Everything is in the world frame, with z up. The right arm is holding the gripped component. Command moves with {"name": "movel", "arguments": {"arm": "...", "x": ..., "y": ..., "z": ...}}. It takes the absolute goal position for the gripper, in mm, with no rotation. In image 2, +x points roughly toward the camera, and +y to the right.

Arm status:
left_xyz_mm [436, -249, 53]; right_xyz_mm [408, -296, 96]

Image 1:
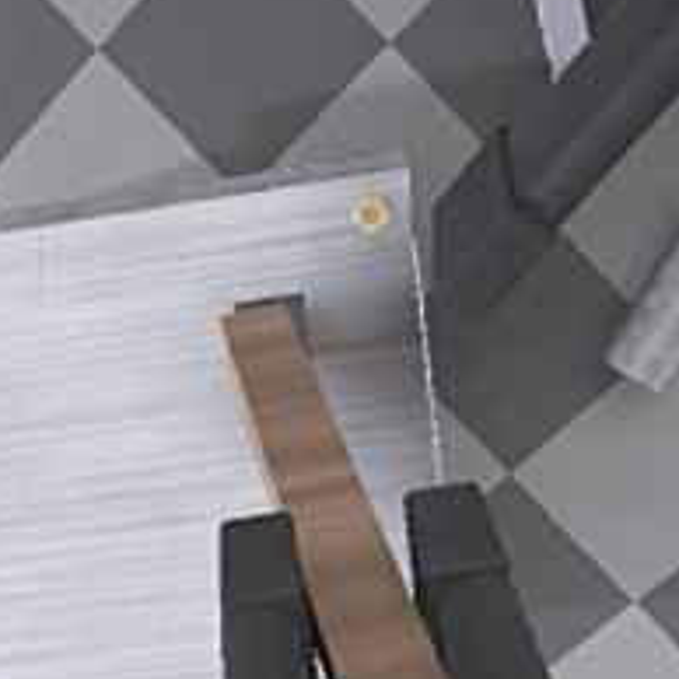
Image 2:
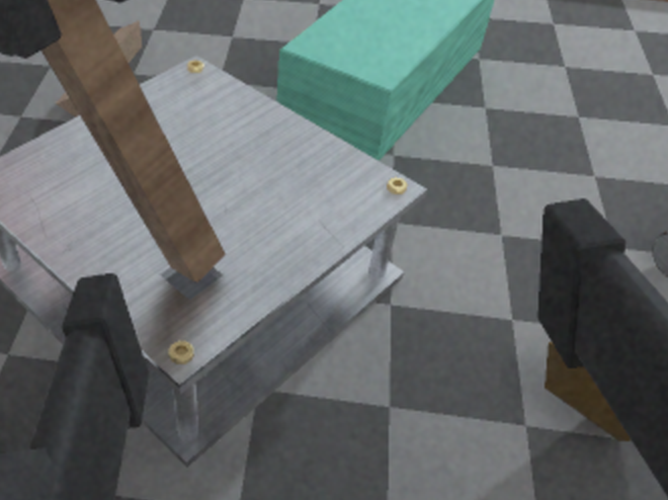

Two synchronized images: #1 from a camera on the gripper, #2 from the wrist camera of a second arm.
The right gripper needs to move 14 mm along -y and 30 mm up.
{"name": "movel", "arguments": {"arm": "right", "x": 408, "y": -310, "z": 126}}
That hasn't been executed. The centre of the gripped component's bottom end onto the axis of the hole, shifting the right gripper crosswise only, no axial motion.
{"name": "movel", "arguments": {"arm": "right", "x": 410, "y": -298, "z": 96}}
